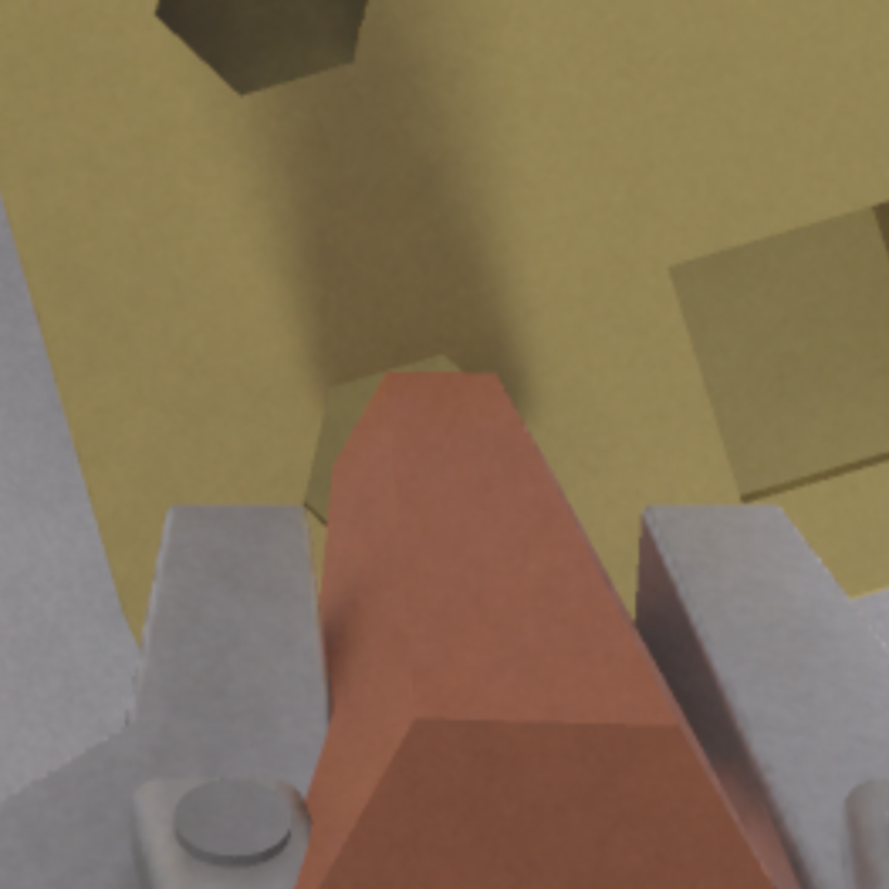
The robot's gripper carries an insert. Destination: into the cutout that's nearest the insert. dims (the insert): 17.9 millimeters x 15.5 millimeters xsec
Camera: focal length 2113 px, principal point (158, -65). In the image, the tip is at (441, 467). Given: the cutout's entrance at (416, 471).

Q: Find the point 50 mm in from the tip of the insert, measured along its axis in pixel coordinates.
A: (471, 604)
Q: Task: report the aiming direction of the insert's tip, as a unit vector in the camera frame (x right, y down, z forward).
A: [0.10, 0.09, 0.99]
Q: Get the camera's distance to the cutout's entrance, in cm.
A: 18.3 cm
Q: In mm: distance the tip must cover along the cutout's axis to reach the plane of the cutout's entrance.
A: Hard to tell when looking along the axis: roughly 0 to 12 mm. A look from the side would help.
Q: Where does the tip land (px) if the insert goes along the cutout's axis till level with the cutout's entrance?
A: (439, 462)
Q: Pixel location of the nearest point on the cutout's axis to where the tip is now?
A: (419, 475)
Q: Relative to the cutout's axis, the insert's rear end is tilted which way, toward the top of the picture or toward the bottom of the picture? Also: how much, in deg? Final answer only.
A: up, 1°
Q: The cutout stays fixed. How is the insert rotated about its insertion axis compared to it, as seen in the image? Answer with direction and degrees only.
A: clockwise 17 degrees
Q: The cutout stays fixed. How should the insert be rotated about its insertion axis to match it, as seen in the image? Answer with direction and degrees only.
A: counterclockwise 17 degrees
